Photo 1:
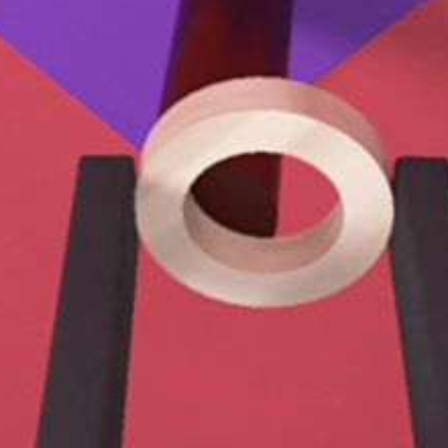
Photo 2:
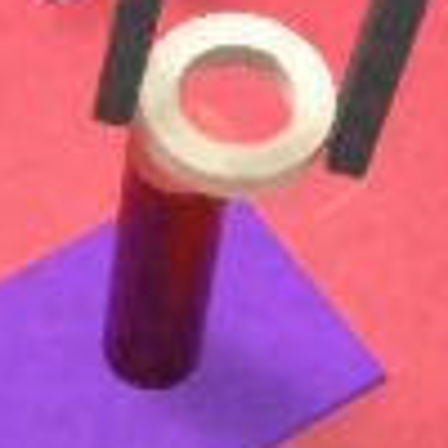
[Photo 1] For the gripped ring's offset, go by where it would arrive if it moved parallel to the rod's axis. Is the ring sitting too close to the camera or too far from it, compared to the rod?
Too close
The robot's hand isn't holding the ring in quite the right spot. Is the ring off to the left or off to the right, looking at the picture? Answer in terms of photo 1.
It's off to the right.
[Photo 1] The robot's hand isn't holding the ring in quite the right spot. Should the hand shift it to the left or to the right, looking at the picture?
It should shift it to the left.
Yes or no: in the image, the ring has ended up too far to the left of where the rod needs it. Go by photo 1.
No
